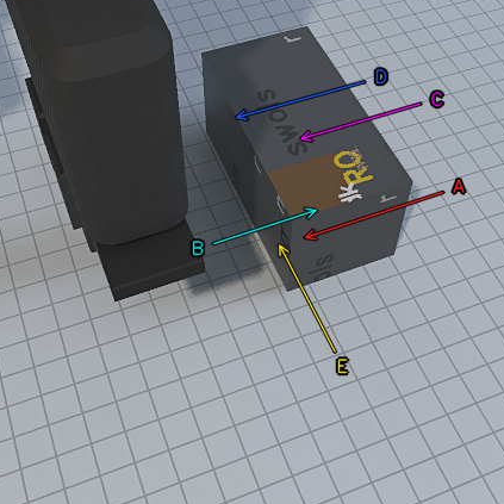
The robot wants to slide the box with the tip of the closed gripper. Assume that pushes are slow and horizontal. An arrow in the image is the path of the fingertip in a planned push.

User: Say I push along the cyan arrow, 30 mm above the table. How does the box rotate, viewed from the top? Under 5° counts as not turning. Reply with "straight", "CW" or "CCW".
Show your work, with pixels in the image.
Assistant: The push goes from [213, 243] to [315, 210].
In the image, it goes mostly right.
The center of mass is at [297, 153]. Projected to the push's height, it's at [298, 136].
The push's line passes below the center of mass.
Pushing right, below the center of mass, turns it counterclockwise.
Answer: CCW
